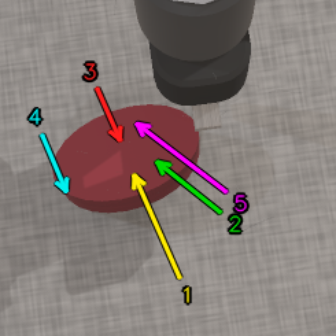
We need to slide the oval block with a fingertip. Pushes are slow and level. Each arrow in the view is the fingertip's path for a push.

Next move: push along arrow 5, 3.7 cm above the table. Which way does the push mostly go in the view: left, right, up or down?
left

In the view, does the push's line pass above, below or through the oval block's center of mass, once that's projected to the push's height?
Above it

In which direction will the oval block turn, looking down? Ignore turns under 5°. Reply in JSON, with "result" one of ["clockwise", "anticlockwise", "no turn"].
{"result": "anticlockwise"}
